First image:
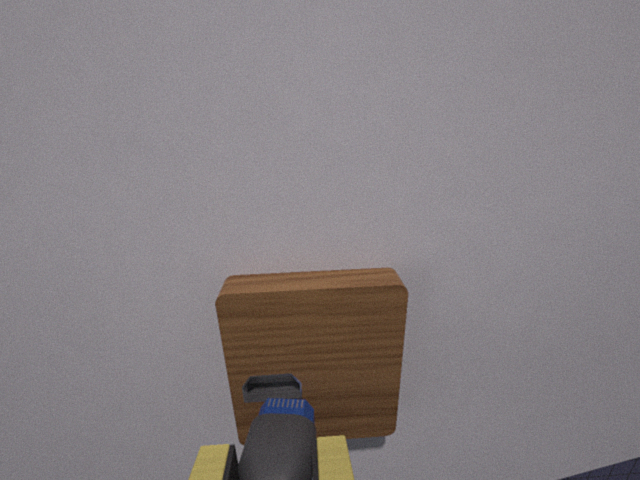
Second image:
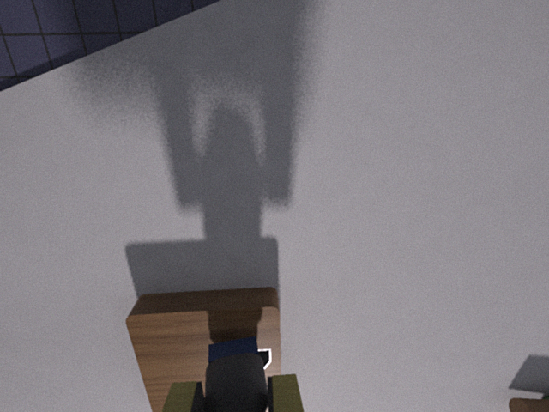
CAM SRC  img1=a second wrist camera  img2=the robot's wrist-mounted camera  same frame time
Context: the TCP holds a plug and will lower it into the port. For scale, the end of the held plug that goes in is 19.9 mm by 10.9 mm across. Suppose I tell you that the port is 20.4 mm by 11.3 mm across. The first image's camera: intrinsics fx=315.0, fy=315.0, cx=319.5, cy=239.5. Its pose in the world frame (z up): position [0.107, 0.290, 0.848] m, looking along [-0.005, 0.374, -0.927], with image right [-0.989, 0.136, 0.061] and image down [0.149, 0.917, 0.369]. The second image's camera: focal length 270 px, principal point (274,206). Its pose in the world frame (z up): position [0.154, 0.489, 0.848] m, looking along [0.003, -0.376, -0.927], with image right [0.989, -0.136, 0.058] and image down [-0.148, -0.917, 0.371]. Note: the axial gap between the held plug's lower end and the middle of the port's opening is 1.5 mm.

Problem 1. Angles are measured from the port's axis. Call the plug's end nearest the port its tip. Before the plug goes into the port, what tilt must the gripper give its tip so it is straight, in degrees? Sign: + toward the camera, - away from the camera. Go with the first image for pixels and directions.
+3°

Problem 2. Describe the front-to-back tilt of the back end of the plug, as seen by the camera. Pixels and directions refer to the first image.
Leaning toward the camera

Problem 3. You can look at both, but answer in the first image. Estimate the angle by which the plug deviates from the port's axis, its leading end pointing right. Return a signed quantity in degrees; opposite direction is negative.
8

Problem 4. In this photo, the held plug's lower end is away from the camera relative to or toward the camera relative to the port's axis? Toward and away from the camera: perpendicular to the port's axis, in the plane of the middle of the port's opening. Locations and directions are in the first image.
away

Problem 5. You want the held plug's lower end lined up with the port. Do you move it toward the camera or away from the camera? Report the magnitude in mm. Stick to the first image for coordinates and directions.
toward, 9.1 mm

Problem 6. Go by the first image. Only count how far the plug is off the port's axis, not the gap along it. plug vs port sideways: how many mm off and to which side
6.3 mm, right
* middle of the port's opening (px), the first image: (272,387)
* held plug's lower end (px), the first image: (287,409)
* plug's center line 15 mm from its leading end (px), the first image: (279,447)
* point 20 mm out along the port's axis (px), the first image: (266,440)
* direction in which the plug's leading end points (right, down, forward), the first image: [0.07, -0.31, 0.95]
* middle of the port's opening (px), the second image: (247,360)
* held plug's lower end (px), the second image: (233,348)
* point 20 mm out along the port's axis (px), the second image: (245,407)
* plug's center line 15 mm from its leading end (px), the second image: (235,383)
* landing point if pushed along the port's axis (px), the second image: (234,345)
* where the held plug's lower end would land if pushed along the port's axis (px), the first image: (287,406)
